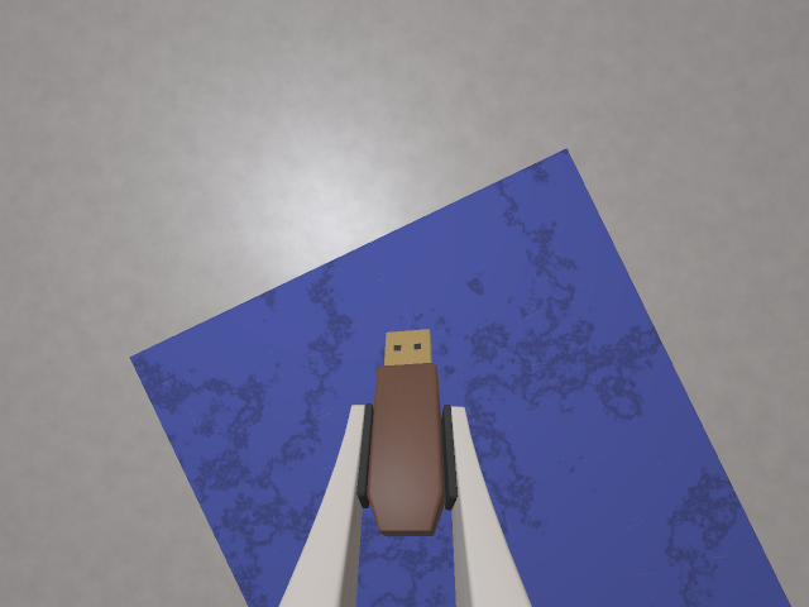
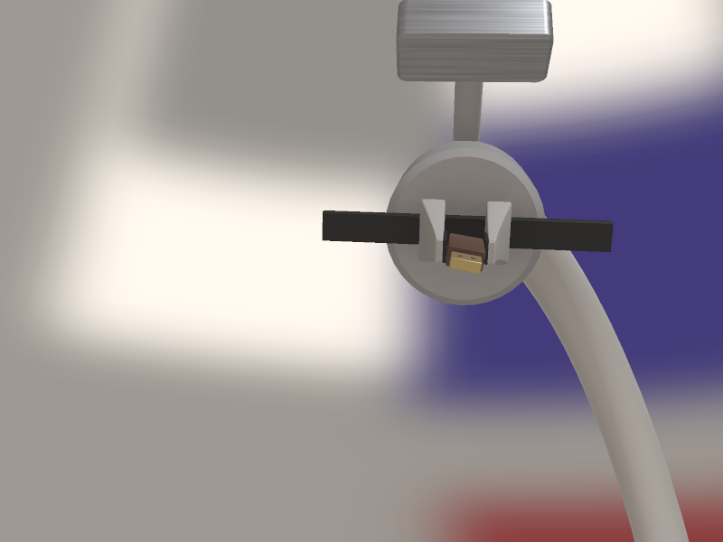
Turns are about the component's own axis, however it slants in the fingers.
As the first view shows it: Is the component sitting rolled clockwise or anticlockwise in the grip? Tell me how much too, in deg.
Anticlockwise, 8°
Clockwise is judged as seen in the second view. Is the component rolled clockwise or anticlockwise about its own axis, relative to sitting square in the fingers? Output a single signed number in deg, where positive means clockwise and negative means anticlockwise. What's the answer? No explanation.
8
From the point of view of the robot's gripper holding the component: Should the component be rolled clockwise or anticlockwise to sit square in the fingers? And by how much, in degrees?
Clockwise, 8°
